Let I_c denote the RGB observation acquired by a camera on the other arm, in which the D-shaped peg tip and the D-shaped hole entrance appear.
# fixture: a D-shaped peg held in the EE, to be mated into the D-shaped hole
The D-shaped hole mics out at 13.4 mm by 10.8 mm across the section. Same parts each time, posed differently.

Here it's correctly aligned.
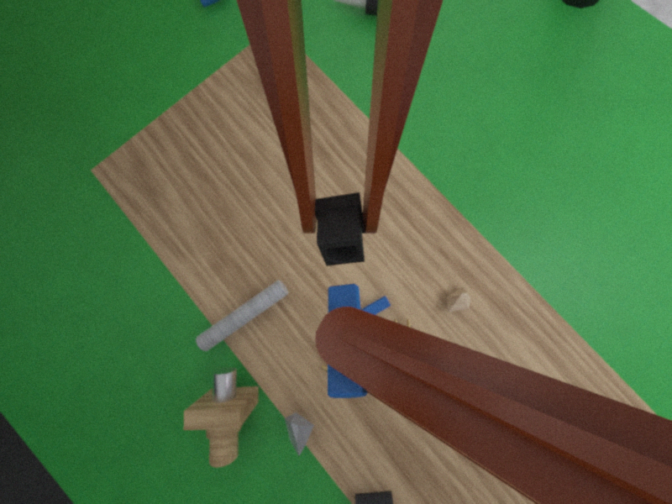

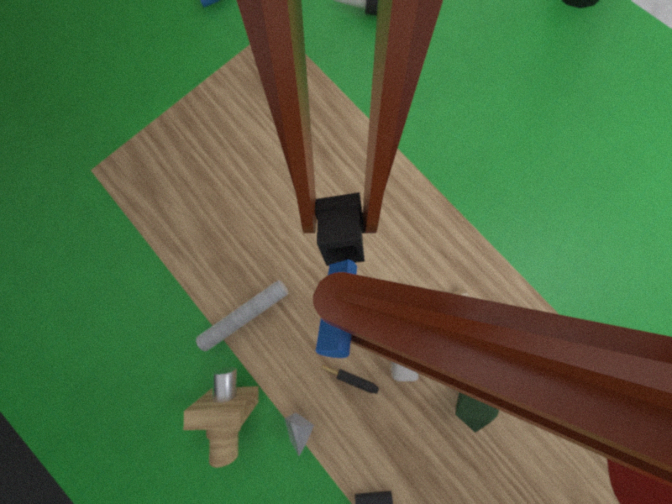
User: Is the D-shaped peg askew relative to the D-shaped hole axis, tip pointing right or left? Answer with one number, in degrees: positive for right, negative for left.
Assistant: 8
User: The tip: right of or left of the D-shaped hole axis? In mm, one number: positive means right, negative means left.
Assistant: 0.3
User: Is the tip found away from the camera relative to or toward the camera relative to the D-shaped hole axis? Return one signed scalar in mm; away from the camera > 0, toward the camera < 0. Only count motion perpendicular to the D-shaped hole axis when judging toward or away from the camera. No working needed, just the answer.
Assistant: 3.7
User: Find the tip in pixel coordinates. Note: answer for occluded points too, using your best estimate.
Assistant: (343, 265)
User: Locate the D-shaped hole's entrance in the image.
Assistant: (342, 253)
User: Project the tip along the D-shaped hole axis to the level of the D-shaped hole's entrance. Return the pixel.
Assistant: (343, 258)

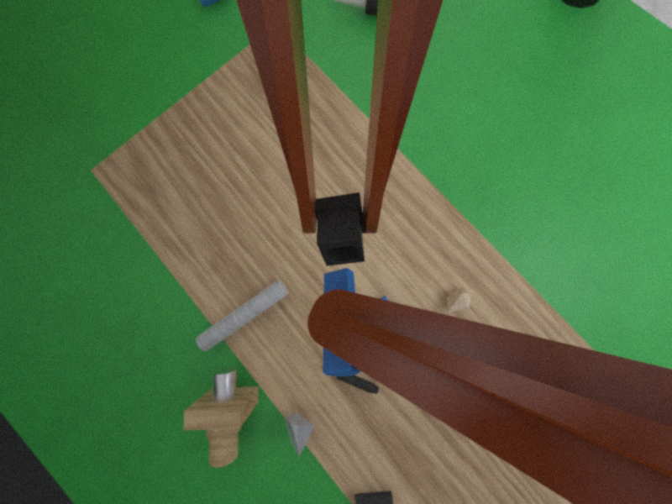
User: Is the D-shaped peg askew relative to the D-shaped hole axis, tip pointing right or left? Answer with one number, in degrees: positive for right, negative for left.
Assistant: 0
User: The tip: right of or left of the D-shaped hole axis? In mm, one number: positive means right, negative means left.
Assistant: -1.6
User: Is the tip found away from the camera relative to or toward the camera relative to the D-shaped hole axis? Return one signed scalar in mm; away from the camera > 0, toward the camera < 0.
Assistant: -0.2
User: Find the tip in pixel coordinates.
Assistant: (338, 273)
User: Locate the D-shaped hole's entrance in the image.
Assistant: (342, 253)
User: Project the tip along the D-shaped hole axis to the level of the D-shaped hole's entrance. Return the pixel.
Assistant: (338, 253)

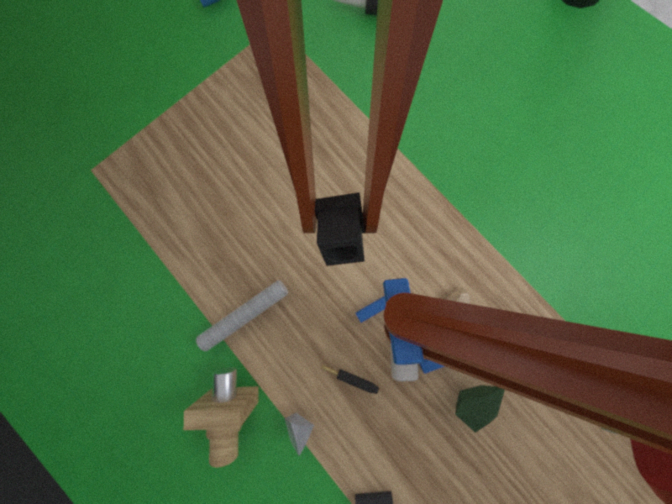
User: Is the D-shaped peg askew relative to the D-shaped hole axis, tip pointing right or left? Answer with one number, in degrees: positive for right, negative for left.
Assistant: 0
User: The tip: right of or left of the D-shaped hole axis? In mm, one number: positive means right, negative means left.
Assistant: 21.7
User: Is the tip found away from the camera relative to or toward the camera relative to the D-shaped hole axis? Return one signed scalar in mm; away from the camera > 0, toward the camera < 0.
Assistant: 22.8
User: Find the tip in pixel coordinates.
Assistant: (395, 281)
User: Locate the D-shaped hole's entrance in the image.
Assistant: (342, 253)
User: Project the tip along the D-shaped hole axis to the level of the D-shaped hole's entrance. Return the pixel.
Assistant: (394, 274)

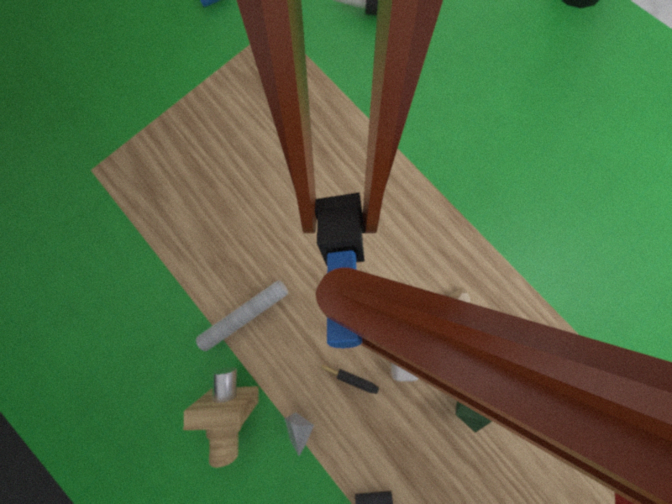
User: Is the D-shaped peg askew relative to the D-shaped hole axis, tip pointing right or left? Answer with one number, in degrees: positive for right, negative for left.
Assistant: 0
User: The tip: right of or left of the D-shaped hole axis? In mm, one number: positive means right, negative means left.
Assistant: -0.4
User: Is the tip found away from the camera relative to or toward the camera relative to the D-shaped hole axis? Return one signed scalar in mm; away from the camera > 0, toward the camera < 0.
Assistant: 0.1
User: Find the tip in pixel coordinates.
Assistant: (341, 255)
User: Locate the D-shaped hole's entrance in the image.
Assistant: (342, 253)
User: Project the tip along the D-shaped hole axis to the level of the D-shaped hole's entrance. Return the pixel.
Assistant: (341, 253)

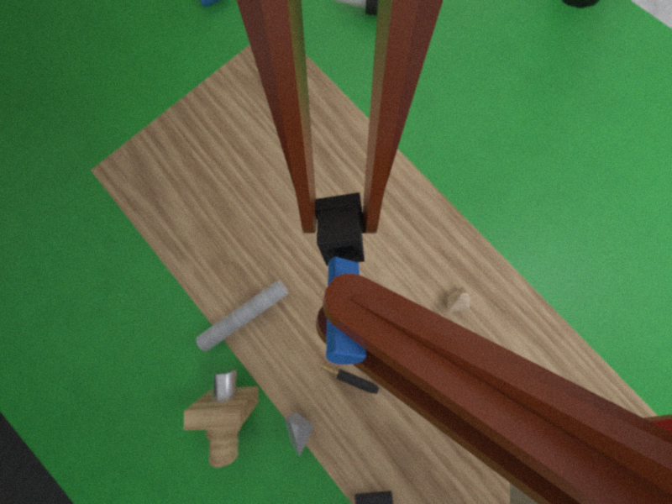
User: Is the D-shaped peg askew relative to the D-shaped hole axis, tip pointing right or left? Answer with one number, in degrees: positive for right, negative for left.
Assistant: 1
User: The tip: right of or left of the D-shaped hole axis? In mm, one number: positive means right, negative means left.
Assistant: 0.4
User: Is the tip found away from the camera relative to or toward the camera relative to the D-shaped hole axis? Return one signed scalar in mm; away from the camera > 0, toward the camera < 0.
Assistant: -3.3
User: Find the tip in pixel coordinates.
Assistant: (343, 263)
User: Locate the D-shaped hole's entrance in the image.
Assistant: (342, 253)
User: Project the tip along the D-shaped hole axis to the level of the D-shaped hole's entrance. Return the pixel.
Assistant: (342, 249)
